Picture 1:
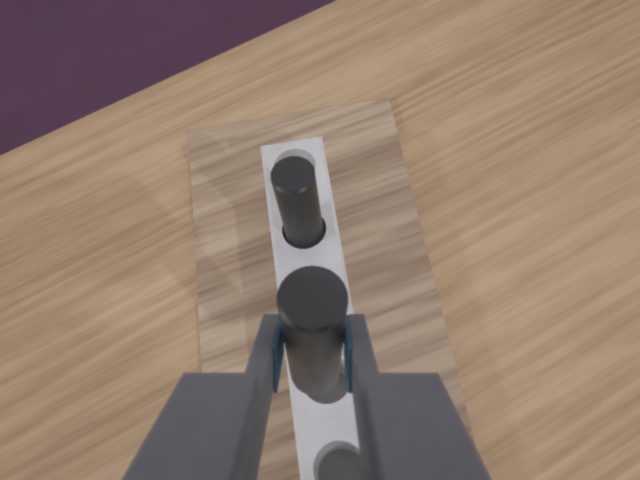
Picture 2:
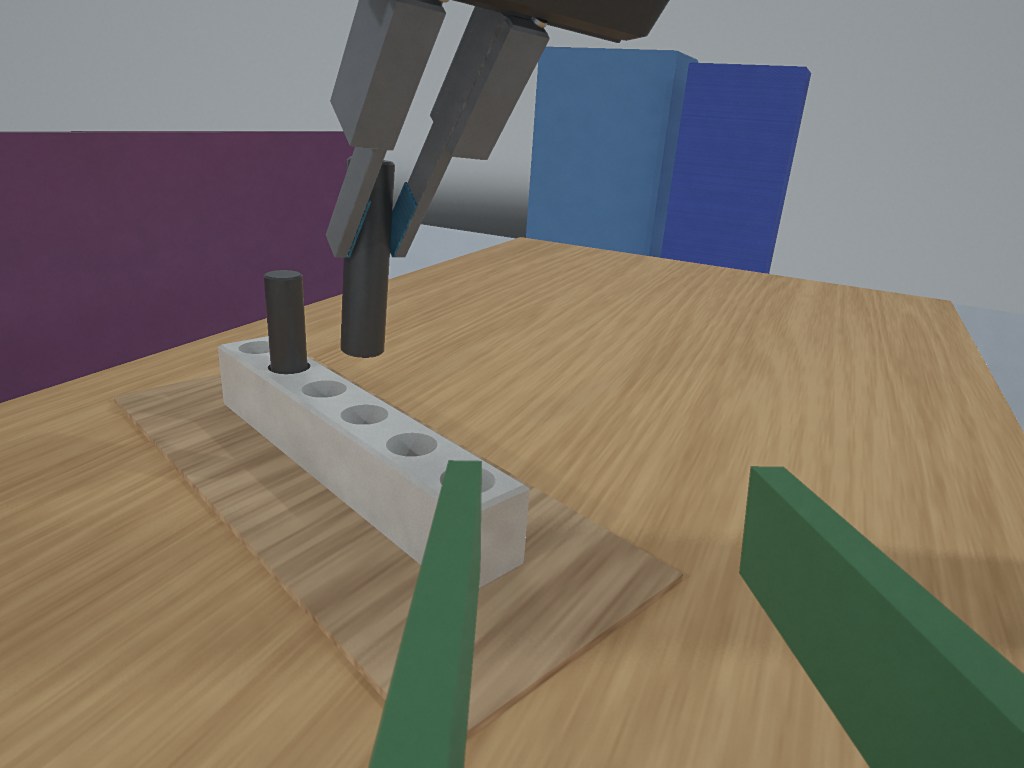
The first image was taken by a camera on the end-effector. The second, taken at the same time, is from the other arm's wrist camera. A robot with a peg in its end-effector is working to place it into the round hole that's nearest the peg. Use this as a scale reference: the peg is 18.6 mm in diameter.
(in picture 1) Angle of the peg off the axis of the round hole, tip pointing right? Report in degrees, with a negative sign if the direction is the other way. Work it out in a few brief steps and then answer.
Tip at [314, 371]
50 mm back along its center line: [313, 331]
If it were straight, that would be at [301, 331]
The difference has a component of 11.7 px right
At about 3.31 px/mm, that's 11.7 / 3.31 = 3.5 mm
Its tail end leans asin(3.5 / 50) = 4° that way, so its tip points left
Answer: -4
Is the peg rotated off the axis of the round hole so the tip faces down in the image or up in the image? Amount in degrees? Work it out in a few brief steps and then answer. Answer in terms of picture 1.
Tip at [314, 371]
50 mm back along its center line: [313, 331]
If it were straight, that would be at [301, 331]
The difference has a component of 0.1 px down in the image
At about 3.21 px/mm, that's 0.1 / 3.21 = 0.0 mm
Its tail end leans asin(0.0 / 50) = 0° that way
Answer: 0 deg
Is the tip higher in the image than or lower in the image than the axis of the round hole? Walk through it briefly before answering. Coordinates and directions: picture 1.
Tip at [314, 371], round hole at [326, 378]
Gap along the axis ≈ 32.4 mm
Pushed straight in, it lands at [320, 389]
Its miss has a component of 10.8 px down in the image
Scale that way ≈ 2.35 px/mm
Offset = 10.8 / 2.35 = 4.6 mm
Answer: Lower
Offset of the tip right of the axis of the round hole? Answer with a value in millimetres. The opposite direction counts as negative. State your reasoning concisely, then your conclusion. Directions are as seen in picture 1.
Tip at [314, 371], round hole at [326, 378]
Gap along the axis ≈ 32.4 mm
Pushed straight in, it lands at [320, 389]
Its miss has a component of 5.5 px left
Scale that way ≈ 2.33 px/mm
Offset = 5.5 / 2.33 = 2.4 mm
Answer: -2.4
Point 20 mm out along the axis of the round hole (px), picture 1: [323, 367]
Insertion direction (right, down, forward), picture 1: [0.07, 0.44, 0.90]
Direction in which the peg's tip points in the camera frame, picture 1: [0.00, 0.44, 0.90]
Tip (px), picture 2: [362, 351]
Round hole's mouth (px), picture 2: [364, 414]
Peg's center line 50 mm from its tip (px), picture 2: [367, 235]
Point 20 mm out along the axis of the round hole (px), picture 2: [363, 373]
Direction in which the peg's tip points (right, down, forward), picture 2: [-0.12, 0.93, 0.34]
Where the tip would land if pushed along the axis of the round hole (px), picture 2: [363, 419]
